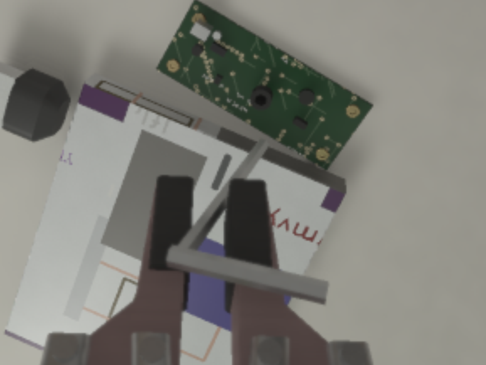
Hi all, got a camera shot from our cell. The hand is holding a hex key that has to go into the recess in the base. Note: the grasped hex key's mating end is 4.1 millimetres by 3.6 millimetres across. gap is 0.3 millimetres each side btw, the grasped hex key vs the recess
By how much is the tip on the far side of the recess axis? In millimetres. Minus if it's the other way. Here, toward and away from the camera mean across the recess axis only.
+0.8
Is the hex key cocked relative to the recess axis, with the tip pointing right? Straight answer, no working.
yes
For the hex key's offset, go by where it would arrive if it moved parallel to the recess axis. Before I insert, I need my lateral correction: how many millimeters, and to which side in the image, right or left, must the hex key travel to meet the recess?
4.8 mm, left
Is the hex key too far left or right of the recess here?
right
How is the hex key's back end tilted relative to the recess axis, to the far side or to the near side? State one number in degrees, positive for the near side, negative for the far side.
+6.0
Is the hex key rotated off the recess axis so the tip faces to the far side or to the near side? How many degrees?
far side, 6.0°
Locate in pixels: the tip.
[262, 144]
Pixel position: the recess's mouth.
[260, 100]
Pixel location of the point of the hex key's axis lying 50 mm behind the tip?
[222, 200]
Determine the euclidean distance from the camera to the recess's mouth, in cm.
22.7 cm
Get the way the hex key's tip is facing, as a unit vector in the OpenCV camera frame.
[0.26, -0.15, 0.95]
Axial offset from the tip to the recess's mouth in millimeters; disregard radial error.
36.4 mm
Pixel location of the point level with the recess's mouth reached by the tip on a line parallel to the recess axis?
[272, 105]
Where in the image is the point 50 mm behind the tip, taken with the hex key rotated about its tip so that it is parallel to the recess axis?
[242, 228]
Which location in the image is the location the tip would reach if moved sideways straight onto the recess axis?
[249, 138]
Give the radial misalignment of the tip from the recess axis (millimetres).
4.8 mm
